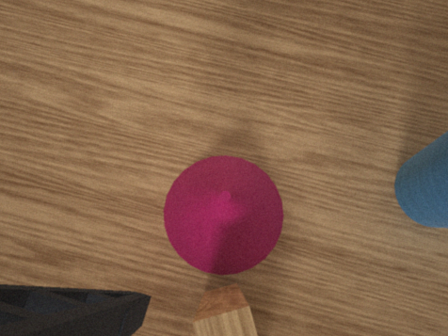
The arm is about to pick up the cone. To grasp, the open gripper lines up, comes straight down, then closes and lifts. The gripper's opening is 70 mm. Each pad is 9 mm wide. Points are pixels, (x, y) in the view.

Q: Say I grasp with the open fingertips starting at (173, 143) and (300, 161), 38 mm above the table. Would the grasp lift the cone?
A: No
